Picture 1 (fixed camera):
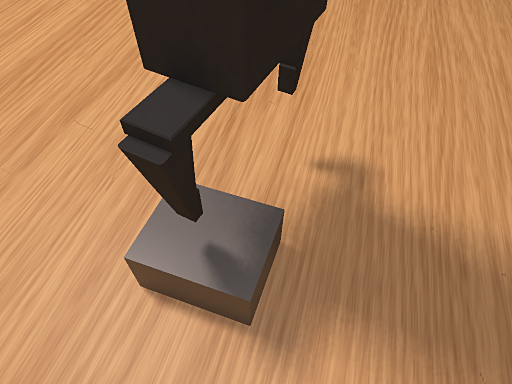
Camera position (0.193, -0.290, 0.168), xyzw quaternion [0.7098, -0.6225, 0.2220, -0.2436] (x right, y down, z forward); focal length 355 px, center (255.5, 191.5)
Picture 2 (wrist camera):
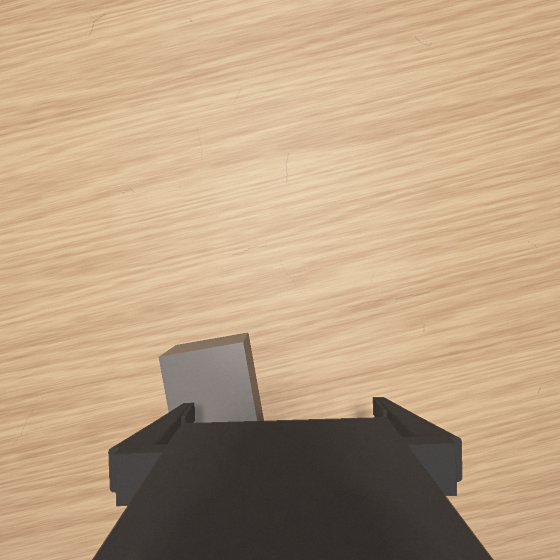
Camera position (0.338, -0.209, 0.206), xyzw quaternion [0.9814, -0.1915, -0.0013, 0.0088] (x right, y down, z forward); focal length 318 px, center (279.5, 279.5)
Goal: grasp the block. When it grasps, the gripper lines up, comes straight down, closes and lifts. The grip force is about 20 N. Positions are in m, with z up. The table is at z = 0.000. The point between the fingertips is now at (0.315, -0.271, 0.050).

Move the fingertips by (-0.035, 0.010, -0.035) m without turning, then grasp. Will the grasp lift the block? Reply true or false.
true

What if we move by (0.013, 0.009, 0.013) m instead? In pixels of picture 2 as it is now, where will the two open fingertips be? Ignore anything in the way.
(206, 394) and (399, 388)

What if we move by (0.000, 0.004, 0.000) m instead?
(191, 403) and (369, 397)

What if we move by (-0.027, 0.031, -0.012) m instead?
(132, 367) and (298, 361)

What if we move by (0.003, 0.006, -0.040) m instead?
(213, 372) and (355, 367)

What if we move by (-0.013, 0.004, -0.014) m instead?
(176, 401) and (339, 396)

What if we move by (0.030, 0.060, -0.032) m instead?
(217, 275) and (365, 270)

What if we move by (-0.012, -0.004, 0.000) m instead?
(175, 428) and (353, 422)

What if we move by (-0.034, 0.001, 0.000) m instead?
(131, 434) and (308, 428)
